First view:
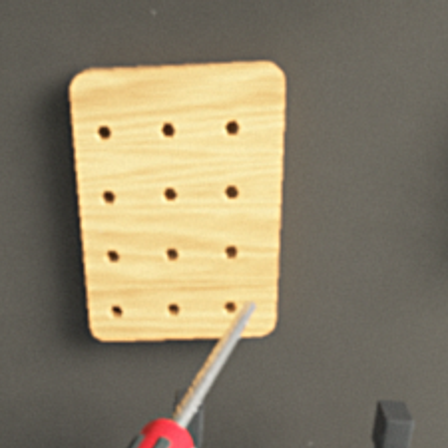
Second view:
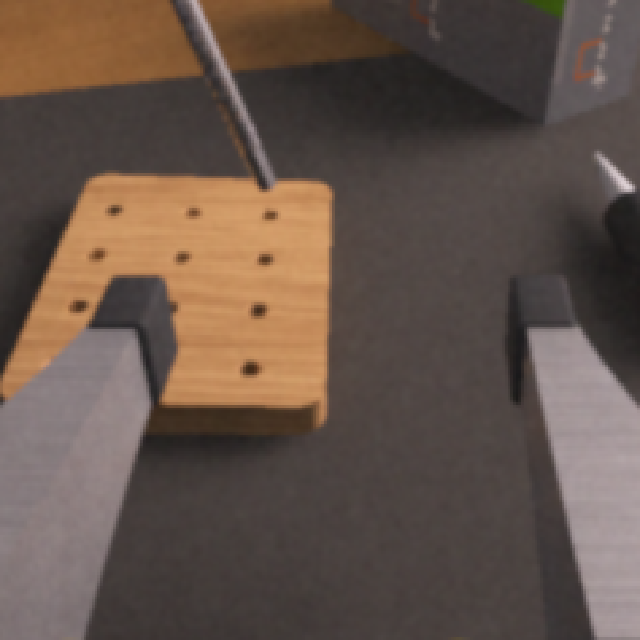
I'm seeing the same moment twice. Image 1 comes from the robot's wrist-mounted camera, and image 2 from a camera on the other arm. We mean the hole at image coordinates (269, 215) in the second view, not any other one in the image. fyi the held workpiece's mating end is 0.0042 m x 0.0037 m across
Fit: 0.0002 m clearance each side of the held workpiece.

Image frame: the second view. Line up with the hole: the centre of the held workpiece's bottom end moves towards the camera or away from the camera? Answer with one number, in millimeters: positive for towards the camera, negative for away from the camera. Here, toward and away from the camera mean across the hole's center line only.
-44.4
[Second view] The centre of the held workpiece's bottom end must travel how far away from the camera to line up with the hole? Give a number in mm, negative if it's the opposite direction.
44.4
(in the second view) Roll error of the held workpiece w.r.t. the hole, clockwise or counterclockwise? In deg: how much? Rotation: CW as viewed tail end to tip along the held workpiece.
Hard to tell from this view: somewhere between 16° clockwise and 19° counterclockwise. I'd look again from closer, or from another side.
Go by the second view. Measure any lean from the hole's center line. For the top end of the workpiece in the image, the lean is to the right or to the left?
left
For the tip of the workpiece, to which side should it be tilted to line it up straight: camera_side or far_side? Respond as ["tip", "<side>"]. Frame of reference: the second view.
["tip", "camera_side"]
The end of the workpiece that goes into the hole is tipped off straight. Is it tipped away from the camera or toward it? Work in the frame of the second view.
away
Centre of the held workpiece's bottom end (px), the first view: (249, 306)
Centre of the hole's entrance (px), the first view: (231, 128)
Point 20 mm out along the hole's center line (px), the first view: (236, 140)
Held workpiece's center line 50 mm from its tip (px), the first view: (201, 384)
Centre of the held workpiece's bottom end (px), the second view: (267, 186)
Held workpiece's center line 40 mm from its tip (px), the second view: (185, 6)
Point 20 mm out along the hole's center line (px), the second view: (267, 148)
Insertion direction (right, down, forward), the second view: [-0.08, 0.81, 0.58]
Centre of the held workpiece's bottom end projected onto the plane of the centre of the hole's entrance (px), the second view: (270, 325)
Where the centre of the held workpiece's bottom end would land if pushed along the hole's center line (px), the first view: (240, 267)
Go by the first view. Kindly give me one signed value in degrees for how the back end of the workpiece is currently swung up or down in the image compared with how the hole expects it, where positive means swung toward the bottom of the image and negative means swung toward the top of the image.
+4°
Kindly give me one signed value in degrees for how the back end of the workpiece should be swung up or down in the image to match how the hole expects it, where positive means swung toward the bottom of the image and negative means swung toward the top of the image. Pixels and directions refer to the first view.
-4°
